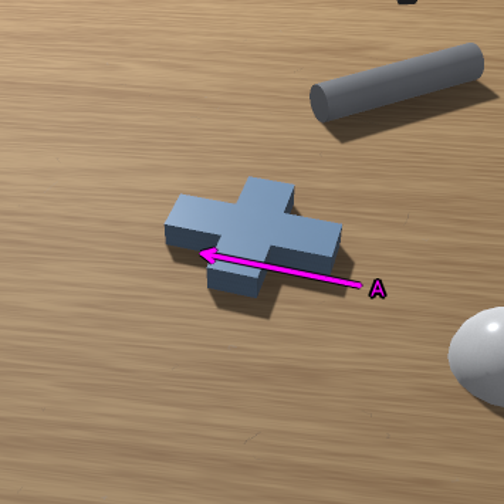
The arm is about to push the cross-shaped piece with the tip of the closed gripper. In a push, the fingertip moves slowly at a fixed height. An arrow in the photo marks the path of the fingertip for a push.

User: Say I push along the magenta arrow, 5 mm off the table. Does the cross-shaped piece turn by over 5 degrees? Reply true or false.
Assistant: true
